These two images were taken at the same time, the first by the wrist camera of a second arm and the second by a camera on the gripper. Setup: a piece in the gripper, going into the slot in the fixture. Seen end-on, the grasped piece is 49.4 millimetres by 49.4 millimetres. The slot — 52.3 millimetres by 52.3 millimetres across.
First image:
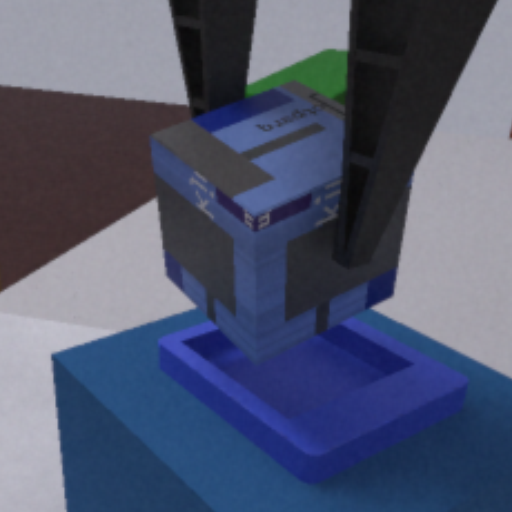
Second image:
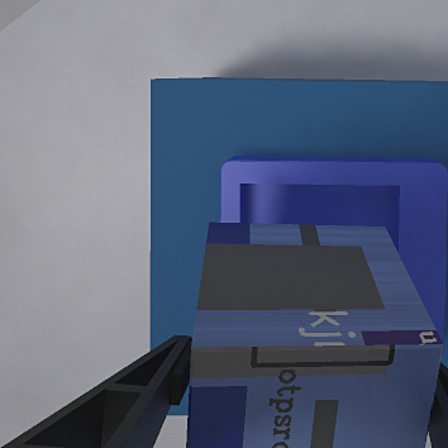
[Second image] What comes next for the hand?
Tilt the piece's back end 10 degrees left and 12 degrees closer to the camera, pivoting on its leading end. Turn it 4 degrees counterclockwise, as seen from its back end. Shift the piece 7 mm right and 4 mm closer to the camera. Then slide it straight in.
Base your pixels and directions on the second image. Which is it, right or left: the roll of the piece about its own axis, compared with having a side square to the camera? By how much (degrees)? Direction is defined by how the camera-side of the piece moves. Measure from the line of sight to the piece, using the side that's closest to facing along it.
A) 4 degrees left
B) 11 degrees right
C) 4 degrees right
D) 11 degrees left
B
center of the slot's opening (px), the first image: [294, 352]
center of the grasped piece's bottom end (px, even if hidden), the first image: [275, 287]
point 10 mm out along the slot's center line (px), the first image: [297, 325]
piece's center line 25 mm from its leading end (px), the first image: [276, 219]
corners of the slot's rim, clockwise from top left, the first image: [180, 341], [298, 301], [415, 364], [288, 419]
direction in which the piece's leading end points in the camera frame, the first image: [0.10, 0.70, 0.70]
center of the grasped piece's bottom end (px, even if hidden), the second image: [291, 300]
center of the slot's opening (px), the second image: [318, 263]
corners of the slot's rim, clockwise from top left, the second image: [240, 183], [399, 185], [396, 342], [238, 340]
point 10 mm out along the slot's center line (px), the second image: [318, 274]
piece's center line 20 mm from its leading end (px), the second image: [297, 348]
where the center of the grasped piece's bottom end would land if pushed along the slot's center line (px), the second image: [296, 274]
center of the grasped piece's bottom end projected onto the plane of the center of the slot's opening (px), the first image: [270, 346]
